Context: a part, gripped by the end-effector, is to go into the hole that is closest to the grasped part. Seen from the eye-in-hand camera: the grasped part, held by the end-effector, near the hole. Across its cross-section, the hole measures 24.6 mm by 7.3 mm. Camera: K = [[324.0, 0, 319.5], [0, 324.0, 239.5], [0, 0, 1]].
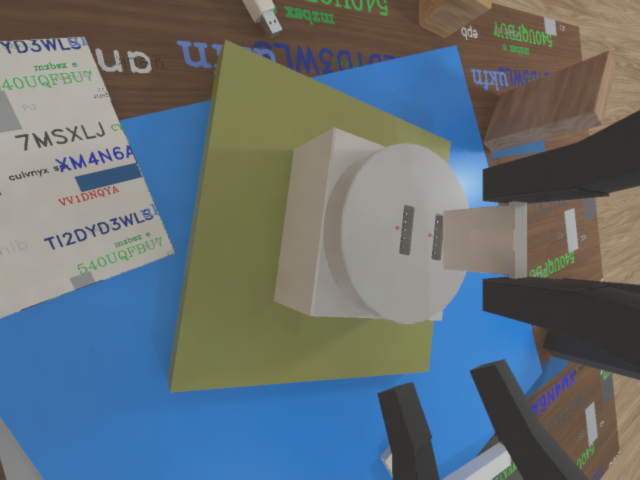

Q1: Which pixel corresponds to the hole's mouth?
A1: (407, 230)
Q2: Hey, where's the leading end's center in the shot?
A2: (448, 240)
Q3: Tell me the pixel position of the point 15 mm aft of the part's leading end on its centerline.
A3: (482, 240)
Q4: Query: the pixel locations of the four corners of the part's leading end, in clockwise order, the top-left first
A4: (442, 210), (453, 211), (453, 268), (442, 269)
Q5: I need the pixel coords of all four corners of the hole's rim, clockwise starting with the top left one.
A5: (404, 204), (414, 207), (409, 255), (399, 253)
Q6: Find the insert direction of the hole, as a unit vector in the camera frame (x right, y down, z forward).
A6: [-0.50, 0.01, 0.86]
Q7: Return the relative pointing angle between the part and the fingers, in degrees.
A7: 0
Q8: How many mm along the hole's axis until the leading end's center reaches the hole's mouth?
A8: 28.2 mm
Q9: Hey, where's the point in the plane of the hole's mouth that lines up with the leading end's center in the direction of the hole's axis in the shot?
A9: (399, 240)
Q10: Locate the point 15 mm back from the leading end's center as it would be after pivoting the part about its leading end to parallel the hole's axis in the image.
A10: (482, 239)
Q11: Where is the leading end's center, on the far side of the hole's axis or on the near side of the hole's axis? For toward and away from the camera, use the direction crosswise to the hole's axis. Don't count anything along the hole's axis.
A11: Near side
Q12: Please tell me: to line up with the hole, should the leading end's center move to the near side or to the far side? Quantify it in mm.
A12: 5.2 mm to the far side
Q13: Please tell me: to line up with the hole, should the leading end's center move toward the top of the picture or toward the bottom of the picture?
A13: Up
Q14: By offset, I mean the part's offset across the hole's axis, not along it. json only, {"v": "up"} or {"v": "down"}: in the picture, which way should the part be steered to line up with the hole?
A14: {"v": "up"}
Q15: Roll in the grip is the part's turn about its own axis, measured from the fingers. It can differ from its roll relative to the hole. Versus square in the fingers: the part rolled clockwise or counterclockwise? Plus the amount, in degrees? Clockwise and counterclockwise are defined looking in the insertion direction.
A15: 0°
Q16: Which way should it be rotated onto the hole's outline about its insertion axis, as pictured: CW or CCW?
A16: CW
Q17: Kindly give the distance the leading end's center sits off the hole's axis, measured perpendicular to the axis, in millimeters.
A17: 7.2
